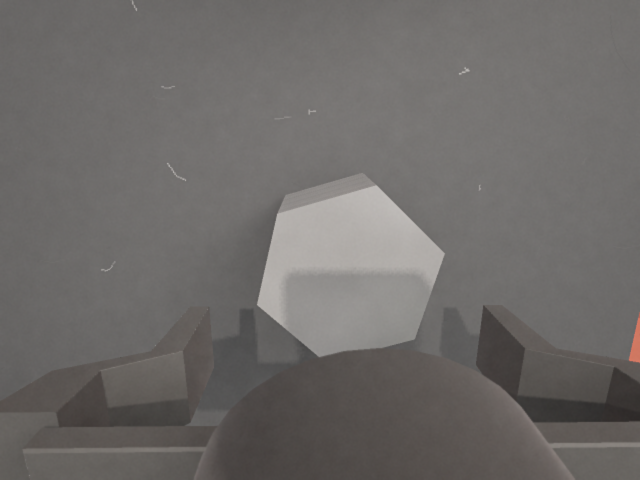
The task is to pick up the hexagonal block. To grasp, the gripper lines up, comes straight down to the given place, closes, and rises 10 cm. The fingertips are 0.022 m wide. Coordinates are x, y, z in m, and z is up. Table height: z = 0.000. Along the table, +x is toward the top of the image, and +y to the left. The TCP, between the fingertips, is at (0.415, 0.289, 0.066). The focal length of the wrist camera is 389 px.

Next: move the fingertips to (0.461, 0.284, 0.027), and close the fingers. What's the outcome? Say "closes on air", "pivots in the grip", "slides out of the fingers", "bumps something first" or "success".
slides out of the fingers

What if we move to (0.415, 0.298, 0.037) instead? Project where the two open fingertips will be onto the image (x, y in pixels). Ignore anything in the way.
(207, 299) and (426, 298)

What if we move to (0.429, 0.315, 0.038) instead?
(157, 268) and (385, 267)

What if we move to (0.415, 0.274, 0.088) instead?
(248, 379) and (569, 376)

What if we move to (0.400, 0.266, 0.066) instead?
(286, 378) and (543, 376)

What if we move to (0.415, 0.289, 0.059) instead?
(216, 327) and (471, 325)

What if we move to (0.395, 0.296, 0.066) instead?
(195, 391) and (452, 389)

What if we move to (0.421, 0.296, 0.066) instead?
(189, 322) and (461, 320)

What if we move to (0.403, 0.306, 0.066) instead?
(162, 371) and (423, 369)
